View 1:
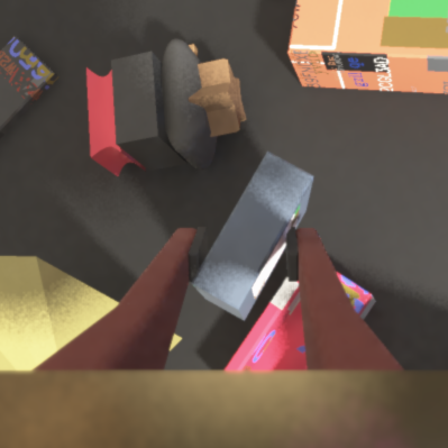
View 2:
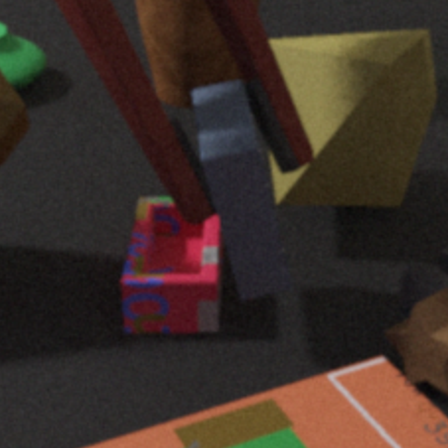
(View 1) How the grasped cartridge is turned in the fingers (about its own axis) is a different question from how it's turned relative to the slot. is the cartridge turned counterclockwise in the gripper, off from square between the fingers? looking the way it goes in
no
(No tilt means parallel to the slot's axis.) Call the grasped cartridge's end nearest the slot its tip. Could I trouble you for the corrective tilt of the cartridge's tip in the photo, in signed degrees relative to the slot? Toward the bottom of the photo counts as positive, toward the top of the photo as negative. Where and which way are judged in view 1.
+3°
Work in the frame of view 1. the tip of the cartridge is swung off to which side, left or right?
left
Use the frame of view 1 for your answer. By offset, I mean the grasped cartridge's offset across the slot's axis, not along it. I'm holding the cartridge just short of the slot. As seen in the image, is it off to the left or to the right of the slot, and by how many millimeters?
To the left, 9 mm
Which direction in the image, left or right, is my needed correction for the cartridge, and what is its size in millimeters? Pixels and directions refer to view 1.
Right, 9 mm
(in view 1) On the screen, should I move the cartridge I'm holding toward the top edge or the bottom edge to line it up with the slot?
bottom
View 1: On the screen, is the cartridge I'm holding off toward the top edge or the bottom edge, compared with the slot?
top
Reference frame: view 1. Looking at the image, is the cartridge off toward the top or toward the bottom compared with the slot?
It's off toward the top of the image.
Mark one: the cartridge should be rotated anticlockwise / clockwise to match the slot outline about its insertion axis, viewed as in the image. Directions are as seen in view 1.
clockwise
